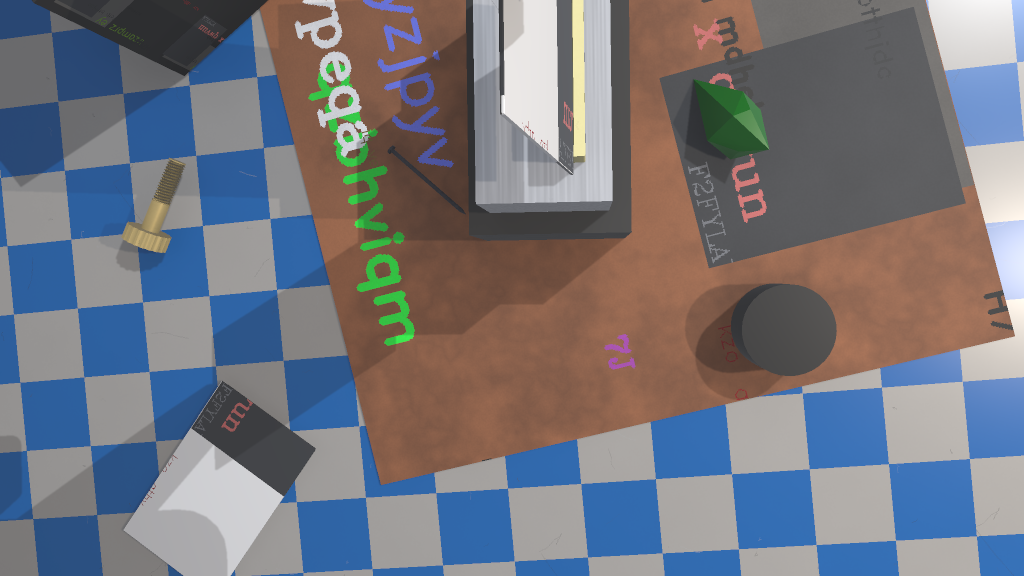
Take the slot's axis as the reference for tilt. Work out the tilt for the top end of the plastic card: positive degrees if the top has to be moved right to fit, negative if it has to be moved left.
+7.3°

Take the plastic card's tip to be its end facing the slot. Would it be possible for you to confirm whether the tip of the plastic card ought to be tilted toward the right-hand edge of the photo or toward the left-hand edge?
It ought to be tilted toward the left-hand edge.

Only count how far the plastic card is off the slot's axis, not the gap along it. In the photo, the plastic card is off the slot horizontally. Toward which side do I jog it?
The left side

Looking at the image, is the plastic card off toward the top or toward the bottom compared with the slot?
It's off toward the bottom of the image.

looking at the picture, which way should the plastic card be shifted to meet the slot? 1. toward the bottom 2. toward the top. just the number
2

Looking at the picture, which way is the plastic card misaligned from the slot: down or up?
Down
